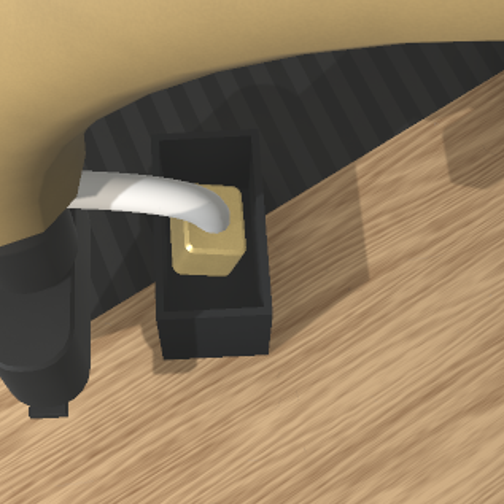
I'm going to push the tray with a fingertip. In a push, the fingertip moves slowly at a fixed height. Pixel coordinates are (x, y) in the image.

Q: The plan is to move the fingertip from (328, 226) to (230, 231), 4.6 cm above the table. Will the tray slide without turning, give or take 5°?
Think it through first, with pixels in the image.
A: In the image, it goes mostly left.
The center of mass is at (210, 249). Projected to the push's height, it's at (209, 232).
The push's line passes through the center of mass.
Pushing left, through the center of mass, slides it with almost no turn.
Answer: Yes.
